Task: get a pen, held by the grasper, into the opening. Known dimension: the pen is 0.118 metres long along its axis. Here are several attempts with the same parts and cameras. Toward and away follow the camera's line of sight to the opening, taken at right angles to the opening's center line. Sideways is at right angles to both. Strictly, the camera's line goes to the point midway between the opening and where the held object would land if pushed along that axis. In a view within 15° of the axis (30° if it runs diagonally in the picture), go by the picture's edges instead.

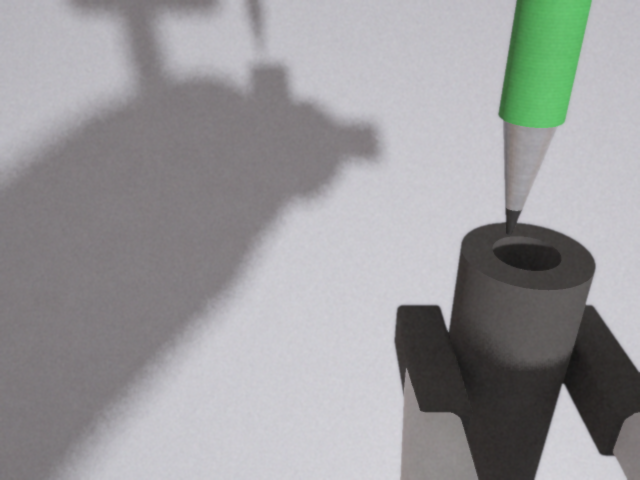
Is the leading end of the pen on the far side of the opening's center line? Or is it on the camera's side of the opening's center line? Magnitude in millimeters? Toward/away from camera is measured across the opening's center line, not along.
far side, 0.4 mm
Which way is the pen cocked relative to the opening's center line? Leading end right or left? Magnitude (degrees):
0°
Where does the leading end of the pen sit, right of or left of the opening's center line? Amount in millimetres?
left, 2.5 mm
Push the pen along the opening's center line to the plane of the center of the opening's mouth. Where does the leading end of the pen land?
[506, 247]

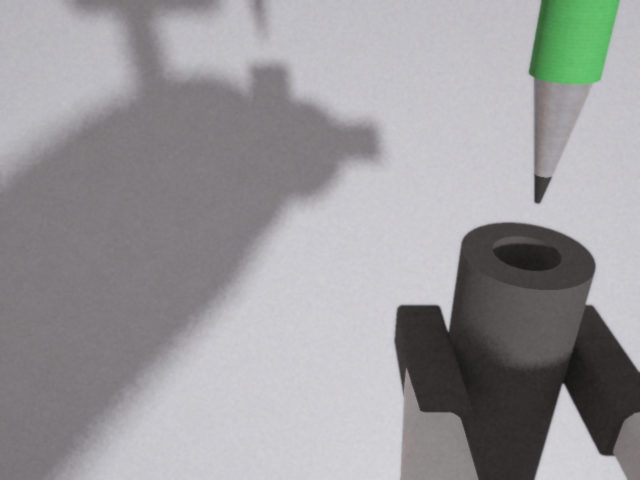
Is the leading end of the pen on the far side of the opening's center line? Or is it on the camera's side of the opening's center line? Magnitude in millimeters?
camera's side, 0.2 mm
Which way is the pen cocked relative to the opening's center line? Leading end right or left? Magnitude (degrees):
0°
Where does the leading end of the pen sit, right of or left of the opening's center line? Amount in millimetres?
0.0 mm
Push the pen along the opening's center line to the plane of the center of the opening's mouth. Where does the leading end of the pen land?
[526, 253]

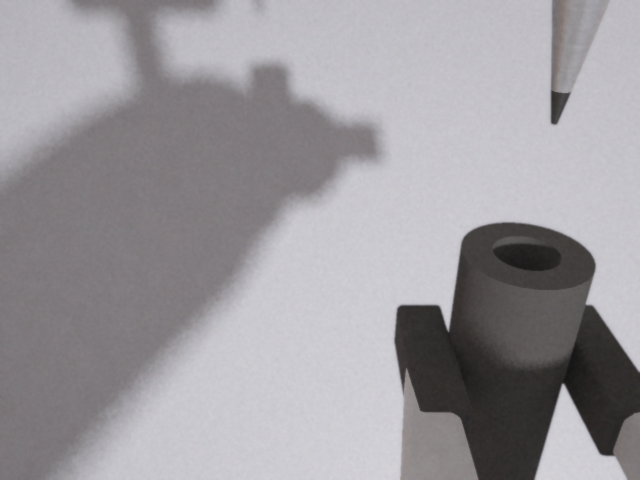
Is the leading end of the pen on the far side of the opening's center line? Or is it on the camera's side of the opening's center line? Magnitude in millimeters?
0.0 mm
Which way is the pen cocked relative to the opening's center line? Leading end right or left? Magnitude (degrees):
0°
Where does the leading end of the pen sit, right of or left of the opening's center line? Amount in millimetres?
0.0 mm
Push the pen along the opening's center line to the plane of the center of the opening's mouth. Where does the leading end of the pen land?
[526, 252]

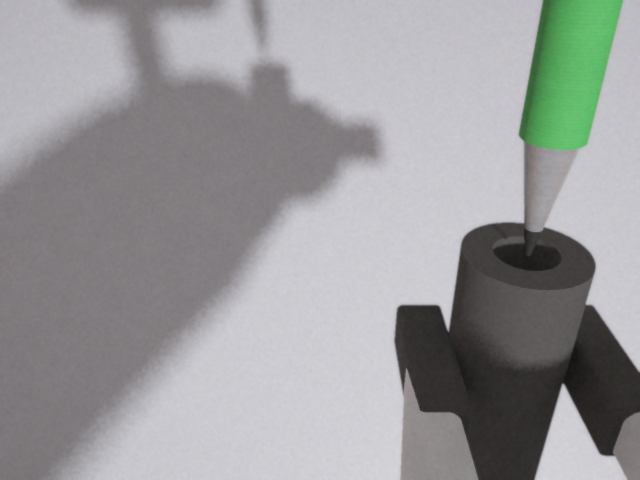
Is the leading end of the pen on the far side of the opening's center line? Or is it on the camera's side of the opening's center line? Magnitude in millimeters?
camera's side, 1.4 mm
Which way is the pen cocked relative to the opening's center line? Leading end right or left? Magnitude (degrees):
0°
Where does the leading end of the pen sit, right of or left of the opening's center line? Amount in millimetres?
right, 0.2 mm
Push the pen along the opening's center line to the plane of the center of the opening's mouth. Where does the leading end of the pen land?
[526, 258]

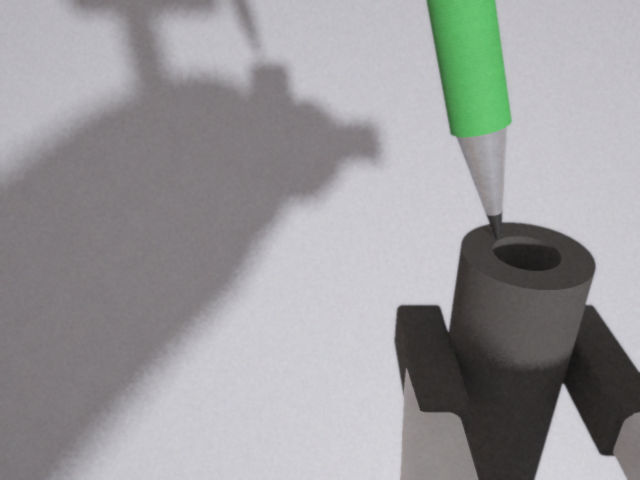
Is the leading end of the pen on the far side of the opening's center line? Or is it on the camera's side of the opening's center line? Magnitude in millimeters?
far side, 2.0 mm
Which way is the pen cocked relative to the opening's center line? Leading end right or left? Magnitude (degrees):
right, 17°
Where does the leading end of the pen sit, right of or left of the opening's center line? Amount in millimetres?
left, 3.8 mm
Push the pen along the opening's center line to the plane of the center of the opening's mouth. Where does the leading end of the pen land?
[497, 239]
